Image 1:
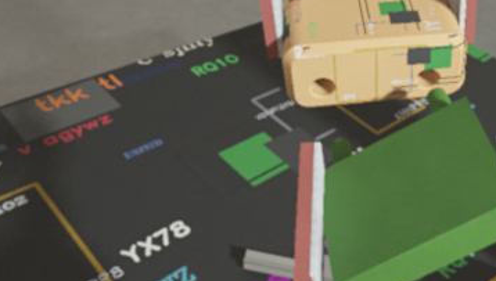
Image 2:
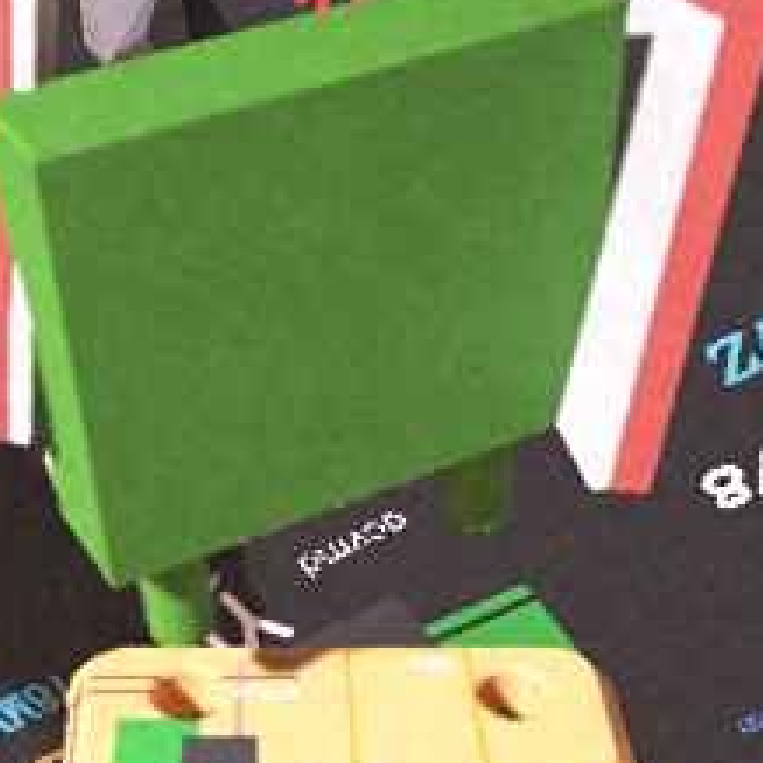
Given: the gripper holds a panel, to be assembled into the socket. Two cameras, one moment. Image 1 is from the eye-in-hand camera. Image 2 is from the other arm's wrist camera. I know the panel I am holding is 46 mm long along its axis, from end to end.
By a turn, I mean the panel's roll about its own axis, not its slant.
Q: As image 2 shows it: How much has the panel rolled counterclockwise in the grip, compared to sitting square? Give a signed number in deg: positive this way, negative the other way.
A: +26

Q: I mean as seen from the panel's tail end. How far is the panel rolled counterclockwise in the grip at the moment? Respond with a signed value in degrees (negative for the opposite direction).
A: +26

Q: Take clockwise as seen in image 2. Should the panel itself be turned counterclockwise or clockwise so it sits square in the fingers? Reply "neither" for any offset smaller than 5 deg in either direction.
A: clockwise

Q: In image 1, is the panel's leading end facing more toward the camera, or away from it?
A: away
